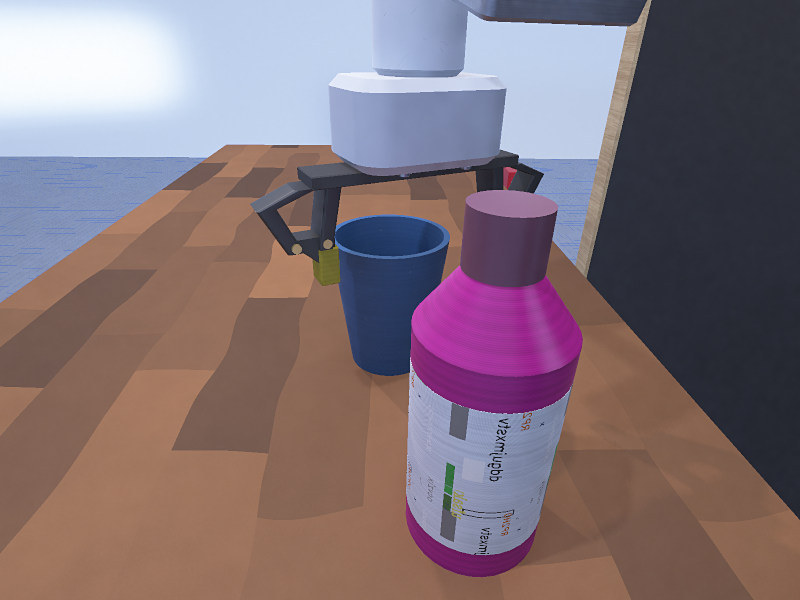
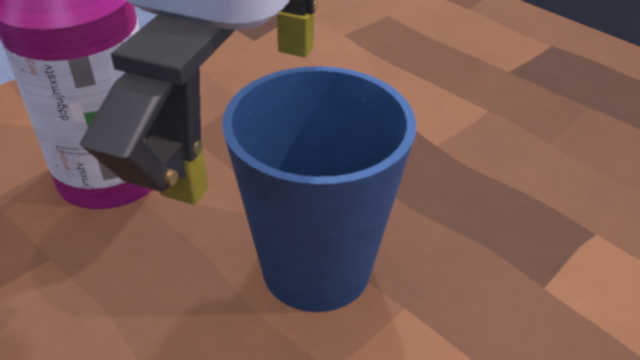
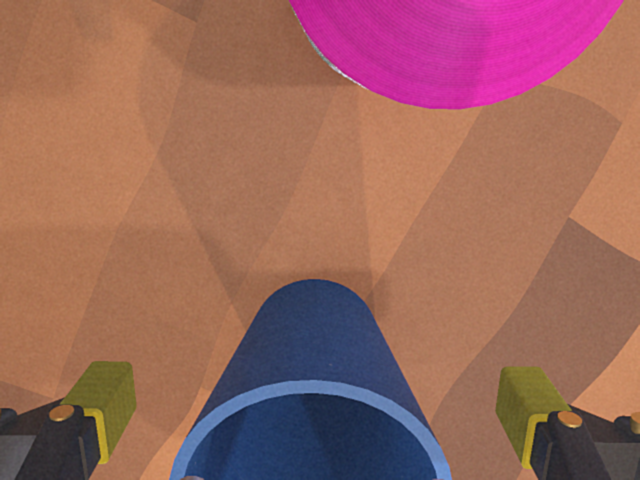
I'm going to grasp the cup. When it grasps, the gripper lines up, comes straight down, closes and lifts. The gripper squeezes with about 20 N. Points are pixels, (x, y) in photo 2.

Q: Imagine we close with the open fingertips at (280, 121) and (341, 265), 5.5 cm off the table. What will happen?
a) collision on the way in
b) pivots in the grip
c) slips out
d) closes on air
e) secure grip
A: e
